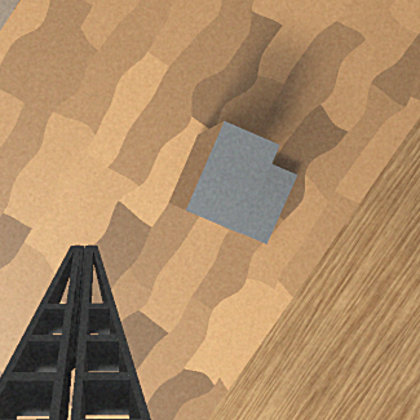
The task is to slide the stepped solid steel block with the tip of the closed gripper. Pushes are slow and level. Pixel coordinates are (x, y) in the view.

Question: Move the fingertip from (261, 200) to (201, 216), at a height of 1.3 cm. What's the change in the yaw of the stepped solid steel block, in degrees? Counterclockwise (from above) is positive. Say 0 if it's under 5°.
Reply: -21
